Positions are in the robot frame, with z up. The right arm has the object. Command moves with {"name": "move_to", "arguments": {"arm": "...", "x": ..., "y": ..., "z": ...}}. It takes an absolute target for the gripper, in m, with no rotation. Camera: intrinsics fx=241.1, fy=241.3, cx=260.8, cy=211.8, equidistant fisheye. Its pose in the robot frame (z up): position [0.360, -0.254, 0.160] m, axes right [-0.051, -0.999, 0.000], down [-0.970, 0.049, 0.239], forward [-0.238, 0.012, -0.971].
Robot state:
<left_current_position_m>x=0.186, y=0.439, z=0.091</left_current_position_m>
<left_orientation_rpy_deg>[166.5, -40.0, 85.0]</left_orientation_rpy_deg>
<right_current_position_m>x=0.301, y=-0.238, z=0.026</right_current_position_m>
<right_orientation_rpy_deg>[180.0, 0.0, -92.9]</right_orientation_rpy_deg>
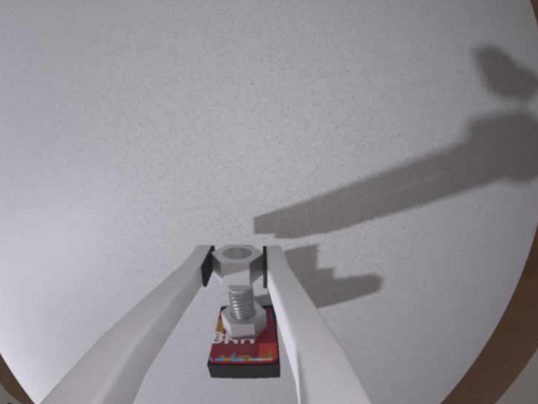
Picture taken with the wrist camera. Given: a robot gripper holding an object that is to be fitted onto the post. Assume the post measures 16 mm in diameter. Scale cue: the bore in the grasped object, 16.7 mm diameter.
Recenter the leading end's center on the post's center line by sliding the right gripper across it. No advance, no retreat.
{"name": "move_to", "arguments": {"arm": "right", "x": 0.301, "y": -0.238, "z": 0.021}}
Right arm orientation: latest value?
[180.0, 0.0, -92.9]
